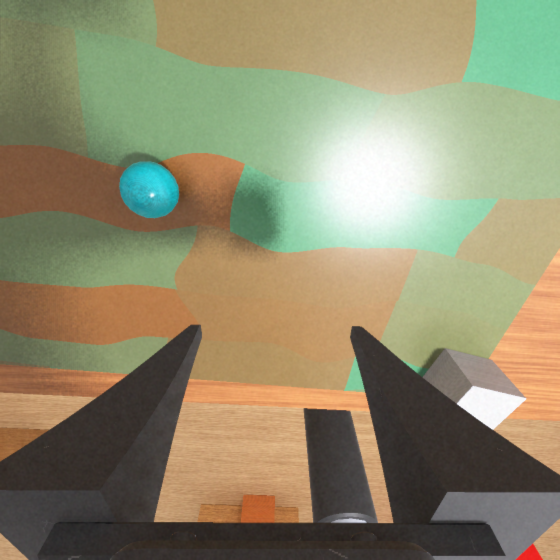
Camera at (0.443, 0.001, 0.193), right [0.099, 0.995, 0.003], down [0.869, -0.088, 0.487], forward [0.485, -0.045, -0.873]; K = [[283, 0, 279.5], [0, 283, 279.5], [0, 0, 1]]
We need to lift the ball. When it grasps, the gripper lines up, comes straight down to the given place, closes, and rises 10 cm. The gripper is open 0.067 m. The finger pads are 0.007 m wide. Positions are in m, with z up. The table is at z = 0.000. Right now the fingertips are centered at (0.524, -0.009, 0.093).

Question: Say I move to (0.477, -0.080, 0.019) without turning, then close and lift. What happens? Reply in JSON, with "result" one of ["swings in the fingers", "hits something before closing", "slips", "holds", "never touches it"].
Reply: {"result": "holds"}

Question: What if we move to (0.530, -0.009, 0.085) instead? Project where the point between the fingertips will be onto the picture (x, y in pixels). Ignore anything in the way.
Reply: (277, 327)

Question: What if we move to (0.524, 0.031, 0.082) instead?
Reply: (358, 309)

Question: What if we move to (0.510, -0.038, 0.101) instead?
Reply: (199, 322)

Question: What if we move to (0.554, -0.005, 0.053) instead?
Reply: (288, 325)

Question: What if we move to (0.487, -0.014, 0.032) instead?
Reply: (260, 211)

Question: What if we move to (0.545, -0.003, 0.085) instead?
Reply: (291, 351)

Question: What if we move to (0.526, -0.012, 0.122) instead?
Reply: (265, 387)

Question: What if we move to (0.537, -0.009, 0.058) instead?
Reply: (279, 308)
